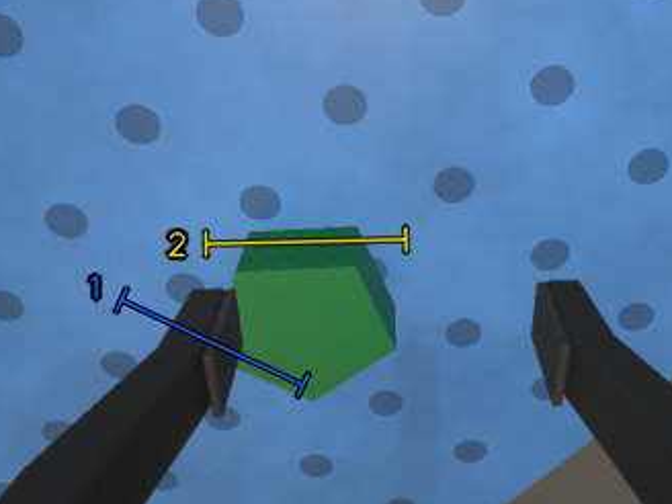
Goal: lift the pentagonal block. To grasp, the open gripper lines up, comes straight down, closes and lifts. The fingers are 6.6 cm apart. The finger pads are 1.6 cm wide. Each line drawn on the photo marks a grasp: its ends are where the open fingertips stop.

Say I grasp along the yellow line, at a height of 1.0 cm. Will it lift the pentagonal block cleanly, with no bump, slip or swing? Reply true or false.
true
